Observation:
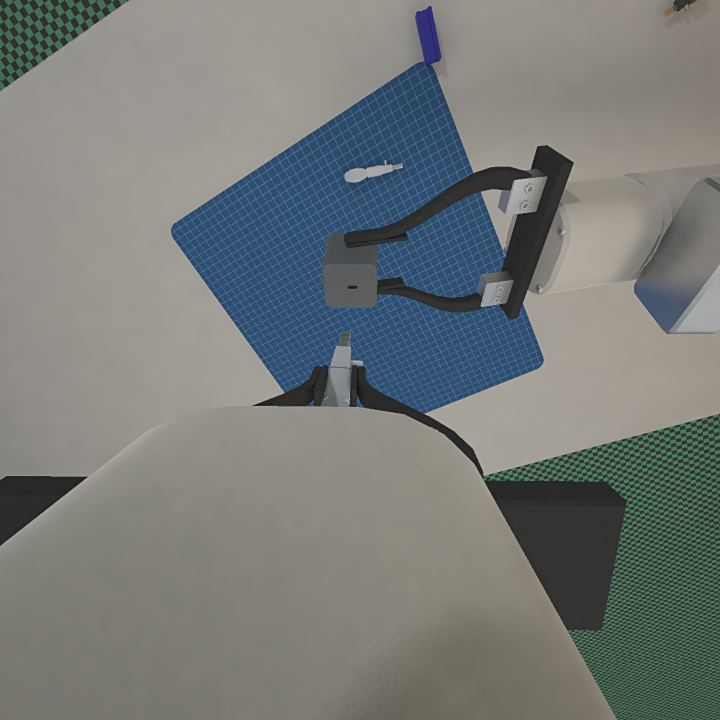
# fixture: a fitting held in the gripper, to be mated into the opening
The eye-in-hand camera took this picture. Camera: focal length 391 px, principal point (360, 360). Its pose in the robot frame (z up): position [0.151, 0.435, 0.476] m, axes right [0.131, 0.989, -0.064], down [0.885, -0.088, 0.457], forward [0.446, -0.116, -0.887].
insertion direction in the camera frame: [0.03, -0.73, 0.68]
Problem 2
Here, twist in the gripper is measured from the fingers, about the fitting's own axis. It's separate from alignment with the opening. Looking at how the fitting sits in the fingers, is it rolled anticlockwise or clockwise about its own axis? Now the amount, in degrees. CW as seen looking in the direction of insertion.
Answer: Unclear from this view: somewhere between 14 deg clockwise and 18 deg anticlockwise. A closer look or another angle would help.
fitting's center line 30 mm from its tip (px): (338, 387)
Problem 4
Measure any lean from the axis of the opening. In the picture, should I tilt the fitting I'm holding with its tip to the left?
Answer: Yes
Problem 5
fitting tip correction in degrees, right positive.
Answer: -2
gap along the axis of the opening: 29 mm
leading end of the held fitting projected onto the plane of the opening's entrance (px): (349, 292)
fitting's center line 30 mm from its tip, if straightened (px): (341, 387)
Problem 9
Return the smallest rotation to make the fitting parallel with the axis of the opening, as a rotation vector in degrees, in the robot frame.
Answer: [-2, 0, 1]
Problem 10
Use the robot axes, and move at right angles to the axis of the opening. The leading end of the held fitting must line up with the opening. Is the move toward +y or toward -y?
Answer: +y
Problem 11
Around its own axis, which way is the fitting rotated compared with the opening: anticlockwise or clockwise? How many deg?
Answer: Hard to tell from this view: somewhere between 25 deg clockwise and 6 deg anticlockwise. I'd look again from closer, or from another side.
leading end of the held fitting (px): (345, 333)
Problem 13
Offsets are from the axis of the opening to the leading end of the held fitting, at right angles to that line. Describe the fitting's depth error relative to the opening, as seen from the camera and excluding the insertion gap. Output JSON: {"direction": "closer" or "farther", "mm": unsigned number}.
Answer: {"direction": "farther", "mm": 3}
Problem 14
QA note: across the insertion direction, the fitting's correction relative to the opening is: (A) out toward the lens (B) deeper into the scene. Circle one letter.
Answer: A
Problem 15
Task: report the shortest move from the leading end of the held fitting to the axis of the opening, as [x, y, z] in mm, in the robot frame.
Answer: [-2.6, 2.0, 1.0]
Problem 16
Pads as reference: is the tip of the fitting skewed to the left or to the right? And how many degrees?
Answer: right, 4 deg
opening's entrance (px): (352, 287)
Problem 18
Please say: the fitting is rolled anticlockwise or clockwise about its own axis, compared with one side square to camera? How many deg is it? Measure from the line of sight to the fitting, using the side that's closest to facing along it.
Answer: Unclear from this view: somewhere between 2 deg clockwise and 29 deg anticlockwise. A closer look or another angle would help.
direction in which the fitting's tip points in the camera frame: [0.07, -0.73, 0.68]
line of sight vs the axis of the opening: 37 deg
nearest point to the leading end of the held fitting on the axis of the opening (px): (349, 328)
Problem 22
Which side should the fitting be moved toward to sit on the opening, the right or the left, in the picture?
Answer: right
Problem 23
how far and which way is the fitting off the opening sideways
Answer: 1 mm left
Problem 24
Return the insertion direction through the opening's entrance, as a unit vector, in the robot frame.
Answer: [-0.34, 0.02, -0.94]
